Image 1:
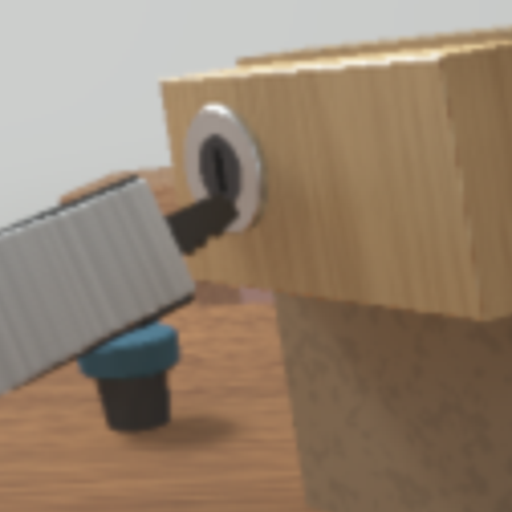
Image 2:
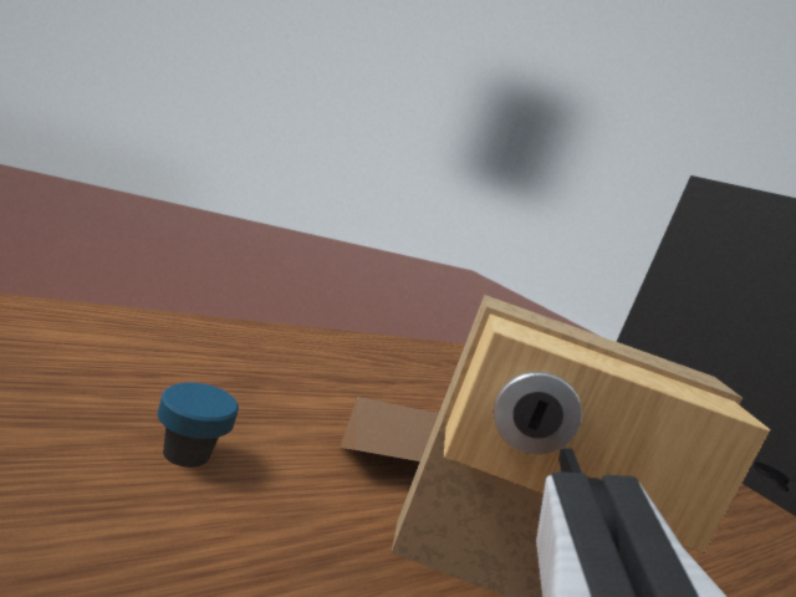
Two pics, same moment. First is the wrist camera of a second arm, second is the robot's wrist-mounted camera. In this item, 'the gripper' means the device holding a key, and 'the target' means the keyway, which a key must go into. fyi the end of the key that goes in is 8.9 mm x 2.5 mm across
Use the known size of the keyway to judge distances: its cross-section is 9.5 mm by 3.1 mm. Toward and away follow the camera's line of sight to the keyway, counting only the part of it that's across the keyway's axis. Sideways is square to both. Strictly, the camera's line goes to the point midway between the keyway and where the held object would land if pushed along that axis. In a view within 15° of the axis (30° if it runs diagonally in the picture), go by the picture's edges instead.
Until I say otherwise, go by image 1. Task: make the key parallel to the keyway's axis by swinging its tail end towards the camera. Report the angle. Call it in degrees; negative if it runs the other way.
-6

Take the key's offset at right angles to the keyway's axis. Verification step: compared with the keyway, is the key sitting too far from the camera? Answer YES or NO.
NO

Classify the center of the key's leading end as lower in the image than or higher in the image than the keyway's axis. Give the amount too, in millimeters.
8.3 mm lower

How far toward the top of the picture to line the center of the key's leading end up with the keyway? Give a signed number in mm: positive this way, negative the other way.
8.3

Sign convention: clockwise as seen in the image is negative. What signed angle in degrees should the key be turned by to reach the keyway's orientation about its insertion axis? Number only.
-16

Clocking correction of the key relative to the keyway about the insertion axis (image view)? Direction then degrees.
CW 16 deg

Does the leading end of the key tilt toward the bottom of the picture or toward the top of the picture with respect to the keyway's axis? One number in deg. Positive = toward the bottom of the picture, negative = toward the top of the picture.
-9

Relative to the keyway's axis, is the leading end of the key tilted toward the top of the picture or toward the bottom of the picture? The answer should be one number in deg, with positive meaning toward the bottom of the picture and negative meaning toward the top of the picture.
-9
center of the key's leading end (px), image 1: (233, 210)
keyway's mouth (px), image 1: (220, 170)
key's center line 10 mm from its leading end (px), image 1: (197, 227)
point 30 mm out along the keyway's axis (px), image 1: (95, 195)
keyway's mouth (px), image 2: (537, 415)
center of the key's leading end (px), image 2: (563, 454)
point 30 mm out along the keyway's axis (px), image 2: (553, 462)
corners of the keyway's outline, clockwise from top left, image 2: (539, 399), (548, 403), (536, 430), (527, 427)
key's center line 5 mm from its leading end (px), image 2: (567, 465)
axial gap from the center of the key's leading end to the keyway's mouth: 5.2 mm
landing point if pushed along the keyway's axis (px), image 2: (560, 446)
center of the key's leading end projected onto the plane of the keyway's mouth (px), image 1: (254, 205)

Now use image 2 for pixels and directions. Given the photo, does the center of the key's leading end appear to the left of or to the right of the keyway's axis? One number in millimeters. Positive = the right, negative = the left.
3.2

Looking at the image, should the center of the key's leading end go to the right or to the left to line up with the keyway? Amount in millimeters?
3.2 mm left

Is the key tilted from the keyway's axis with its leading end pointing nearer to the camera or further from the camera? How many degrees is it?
11 degrees nearer

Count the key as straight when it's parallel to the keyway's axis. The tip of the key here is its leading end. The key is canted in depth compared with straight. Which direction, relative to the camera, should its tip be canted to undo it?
Away from the camera

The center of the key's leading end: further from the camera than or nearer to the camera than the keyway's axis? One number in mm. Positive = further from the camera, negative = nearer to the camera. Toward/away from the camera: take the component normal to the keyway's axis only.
11.7
